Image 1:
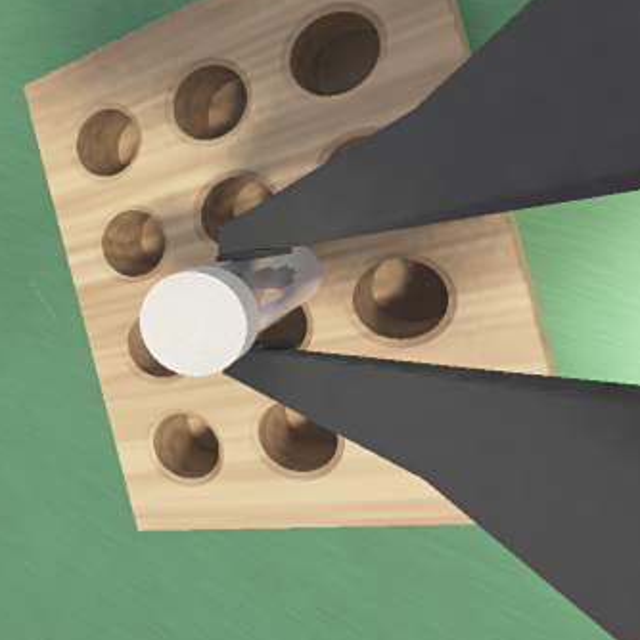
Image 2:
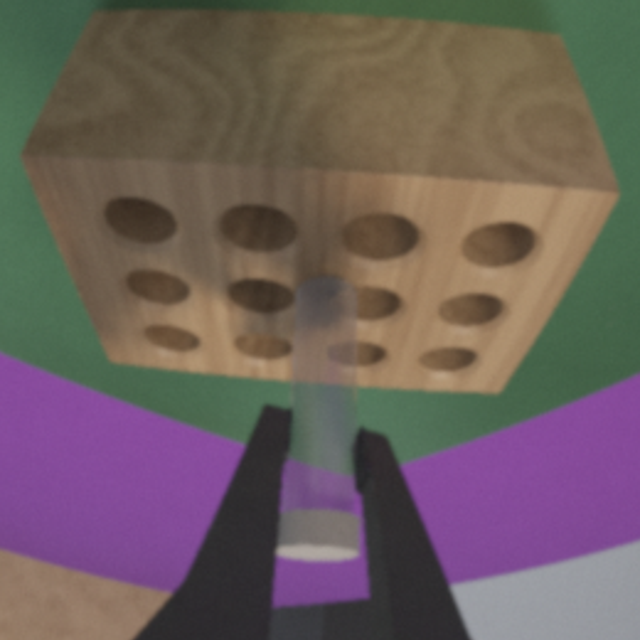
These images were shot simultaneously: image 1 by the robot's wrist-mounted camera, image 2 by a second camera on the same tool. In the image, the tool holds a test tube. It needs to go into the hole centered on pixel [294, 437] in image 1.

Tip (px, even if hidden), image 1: (288, 273)
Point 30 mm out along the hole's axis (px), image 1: (259, 477)
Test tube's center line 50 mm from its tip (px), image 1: (217, 310)
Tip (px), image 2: (326, 290)
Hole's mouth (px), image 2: (471, 315)
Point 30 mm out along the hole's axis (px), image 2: (477, 423)
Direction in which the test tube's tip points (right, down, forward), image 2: [0.11, -0.78, 0.62]
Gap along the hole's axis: 0.4 mm
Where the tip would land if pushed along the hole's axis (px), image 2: (327, 289)
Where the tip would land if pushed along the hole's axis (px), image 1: (288, 273)

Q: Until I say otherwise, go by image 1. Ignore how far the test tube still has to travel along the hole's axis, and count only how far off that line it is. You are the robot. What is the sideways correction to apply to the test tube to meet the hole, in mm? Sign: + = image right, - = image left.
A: +4.6 mm

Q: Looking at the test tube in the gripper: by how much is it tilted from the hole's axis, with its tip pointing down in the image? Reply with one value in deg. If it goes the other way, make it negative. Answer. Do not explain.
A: -2.0

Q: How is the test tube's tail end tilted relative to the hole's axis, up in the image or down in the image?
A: Down

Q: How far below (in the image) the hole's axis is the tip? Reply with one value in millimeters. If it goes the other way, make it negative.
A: -38.8

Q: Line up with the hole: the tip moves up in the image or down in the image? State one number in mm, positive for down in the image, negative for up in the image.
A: 38.8
